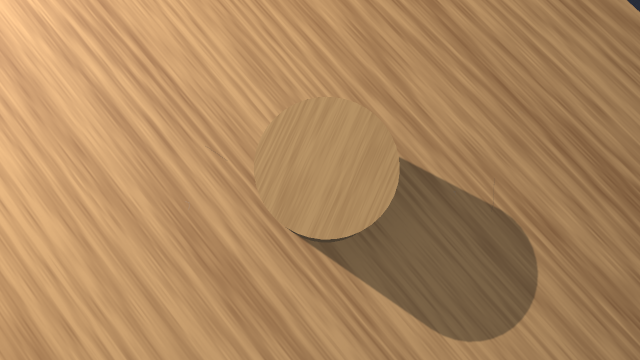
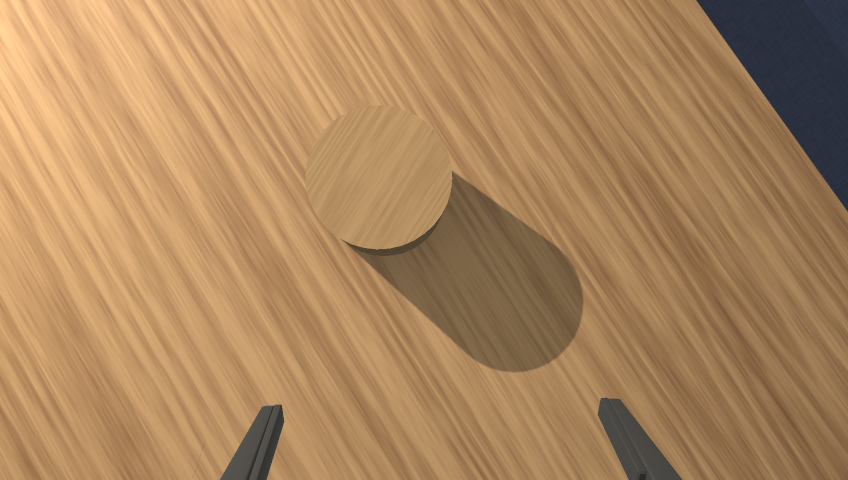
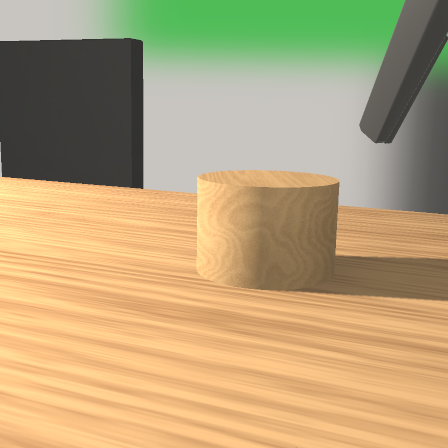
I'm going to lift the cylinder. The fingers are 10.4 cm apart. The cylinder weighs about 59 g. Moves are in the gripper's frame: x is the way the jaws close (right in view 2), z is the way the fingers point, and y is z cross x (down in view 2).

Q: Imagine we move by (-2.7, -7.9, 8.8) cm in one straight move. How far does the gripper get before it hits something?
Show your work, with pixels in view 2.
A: Path of the gripper's tip: (442, 409) to (368, 117)
Height above the table: 6.0 cm to 2.4 cm
Nothing is in the way.
Answer: All the way
